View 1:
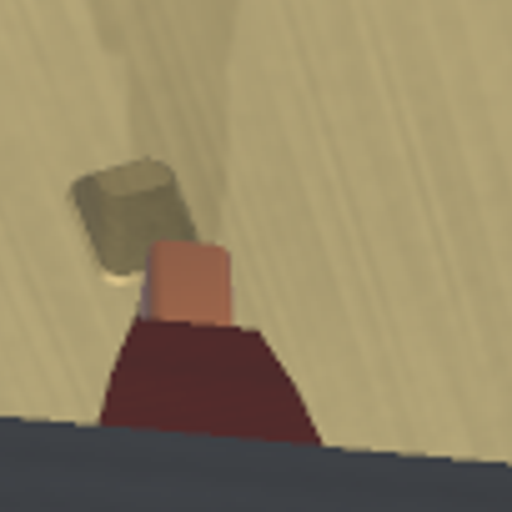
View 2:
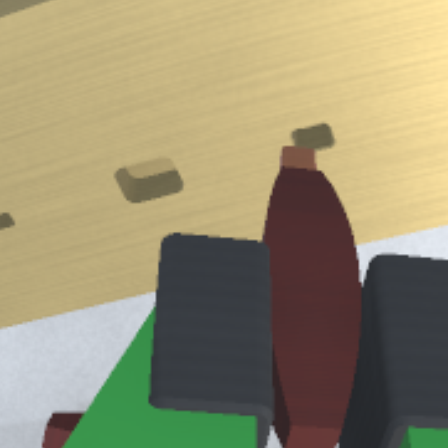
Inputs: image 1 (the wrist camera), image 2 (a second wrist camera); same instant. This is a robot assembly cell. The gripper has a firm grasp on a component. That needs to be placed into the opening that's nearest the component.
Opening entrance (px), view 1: [134, 223]
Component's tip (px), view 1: [182, 285]
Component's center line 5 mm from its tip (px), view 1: [186, 378]
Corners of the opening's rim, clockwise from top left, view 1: [66, 185], [162, 159], [200, 260], [107, 284]
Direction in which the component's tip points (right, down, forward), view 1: [-0.03, -0.74, 0.67]
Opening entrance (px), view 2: [312, 139]
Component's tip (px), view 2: [297, 156]
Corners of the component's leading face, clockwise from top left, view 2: [282, 144], [315, 148], [311, 167], [278, 164]
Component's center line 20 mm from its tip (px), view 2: [303, 277]
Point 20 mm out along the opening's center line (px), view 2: [321, 258]
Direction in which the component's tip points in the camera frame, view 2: [-0.03, -0.74, 0.67]
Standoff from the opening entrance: 1.1 mm
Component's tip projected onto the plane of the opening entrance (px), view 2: [296, 150]
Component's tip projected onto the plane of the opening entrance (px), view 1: [181, 264]
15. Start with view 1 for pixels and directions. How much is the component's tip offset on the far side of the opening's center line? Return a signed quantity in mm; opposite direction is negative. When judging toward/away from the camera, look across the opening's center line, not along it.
1.8
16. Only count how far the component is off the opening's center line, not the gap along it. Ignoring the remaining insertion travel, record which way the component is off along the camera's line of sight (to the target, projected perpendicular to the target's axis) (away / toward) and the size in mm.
Away, 1.8 mm
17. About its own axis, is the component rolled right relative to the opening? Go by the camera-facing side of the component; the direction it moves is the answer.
Yes
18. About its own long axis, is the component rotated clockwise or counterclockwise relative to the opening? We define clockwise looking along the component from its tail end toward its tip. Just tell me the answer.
Clockwise
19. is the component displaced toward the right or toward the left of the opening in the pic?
toward the right
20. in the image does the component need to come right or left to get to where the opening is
left
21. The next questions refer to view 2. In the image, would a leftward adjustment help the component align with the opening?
No
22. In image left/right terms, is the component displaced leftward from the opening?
Yes
